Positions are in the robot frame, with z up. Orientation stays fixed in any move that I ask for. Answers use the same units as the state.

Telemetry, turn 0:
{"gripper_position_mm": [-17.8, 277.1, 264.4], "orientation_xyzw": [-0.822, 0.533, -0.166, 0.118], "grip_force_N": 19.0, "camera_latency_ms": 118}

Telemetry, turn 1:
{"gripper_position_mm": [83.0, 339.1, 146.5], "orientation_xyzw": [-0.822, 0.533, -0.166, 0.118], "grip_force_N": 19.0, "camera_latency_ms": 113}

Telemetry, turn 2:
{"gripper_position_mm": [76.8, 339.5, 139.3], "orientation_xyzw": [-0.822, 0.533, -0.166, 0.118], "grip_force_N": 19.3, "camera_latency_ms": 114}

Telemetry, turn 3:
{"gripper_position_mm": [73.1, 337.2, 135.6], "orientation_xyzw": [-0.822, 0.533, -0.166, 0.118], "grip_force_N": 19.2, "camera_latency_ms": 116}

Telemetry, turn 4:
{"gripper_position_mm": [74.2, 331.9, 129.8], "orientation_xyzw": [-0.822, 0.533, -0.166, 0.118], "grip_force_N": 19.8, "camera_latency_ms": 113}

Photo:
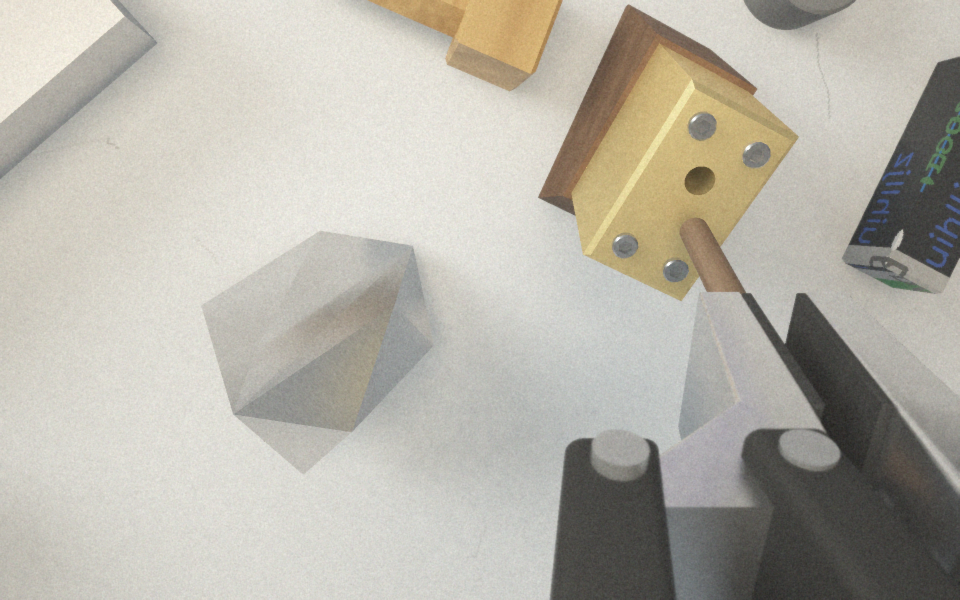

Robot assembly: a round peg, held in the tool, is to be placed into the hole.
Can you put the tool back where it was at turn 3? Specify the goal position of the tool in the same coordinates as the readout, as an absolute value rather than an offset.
[73.1, 337.2, 135.6]
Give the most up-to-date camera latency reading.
113 ms
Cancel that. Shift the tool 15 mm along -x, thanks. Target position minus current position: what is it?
[-15.0, 0.0, 0.0]
